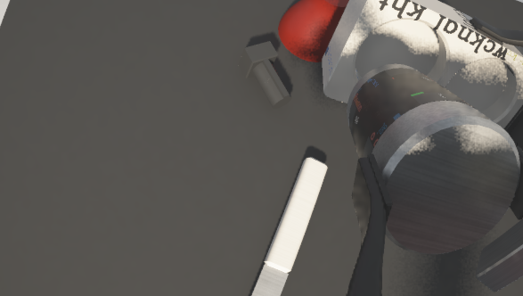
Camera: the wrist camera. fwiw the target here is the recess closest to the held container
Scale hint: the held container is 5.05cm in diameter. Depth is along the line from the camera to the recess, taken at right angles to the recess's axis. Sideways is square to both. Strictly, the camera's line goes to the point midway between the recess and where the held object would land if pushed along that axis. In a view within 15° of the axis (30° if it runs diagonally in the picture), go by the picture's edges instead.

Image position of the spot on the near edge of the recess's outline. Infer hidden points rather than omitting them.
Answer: (388, 24)
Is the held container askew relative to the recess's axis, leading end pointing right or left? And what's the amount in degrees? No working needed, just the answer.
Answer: 9° left
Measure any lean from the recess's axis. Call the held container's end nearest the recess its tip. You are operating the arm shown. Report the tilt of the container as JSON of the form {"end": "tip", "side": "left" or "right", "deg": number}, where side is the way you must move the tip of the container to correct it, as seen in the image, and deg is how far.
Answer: {"end": "tip", "side": "right", "deg": 9}
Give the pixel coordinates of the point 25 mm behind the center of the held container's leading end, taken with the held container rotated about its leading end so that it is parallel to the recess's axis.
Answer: (400, 140)
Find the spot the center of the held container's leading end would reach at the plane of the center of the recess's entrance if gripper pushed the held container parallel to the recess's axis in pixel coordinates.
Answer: (382, 77)
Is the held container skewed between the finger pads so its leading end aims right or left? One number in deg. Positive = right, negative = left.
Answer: 6
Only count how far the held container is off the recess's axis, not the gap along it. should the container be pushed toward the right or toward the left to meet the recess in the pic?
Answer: toward the right
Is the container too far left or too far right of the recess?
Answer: left
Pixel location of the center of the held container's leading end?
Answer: (392, 109)
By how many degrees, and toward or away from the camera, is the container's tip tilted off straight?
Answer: 19 degrees, away from the camera.
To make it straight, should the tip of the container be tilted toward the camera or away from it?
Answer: The tip should be tilted 19° toward the camera.
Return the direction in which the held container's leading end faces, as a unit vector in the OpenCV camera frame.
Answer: [0.06, -0.23, 0.97]
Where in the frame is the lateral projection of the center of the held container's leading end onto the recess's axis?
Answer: (415, 95)
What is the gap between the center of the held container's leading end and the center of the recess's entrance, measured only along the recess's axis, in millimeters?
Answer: 31.9
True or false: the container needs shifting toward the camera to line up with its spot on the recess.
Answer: True
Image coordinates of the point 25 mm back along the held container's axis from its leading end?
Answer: (403, 124)
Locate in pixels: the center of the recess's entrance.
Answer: (402, 65)
